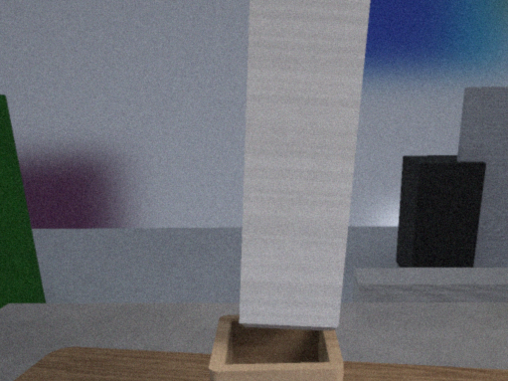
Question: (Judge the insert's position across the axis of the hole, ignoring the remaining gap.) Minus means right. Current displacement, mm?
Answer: -2.6 mm
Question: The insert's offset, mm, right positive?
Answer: 2.6 mm
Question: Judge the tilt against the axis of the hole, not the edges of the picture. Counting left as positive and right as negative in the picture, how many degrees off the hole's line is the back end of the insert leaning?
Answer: -4.1°
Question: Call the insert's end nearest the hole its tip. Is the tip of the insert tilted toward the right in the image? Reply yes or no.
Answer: no
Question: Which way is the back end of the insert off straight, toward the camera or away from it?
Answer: Away from the camera, by 5.5°.
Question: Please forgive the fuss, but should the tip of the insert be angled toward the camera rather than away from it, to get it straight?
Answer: No
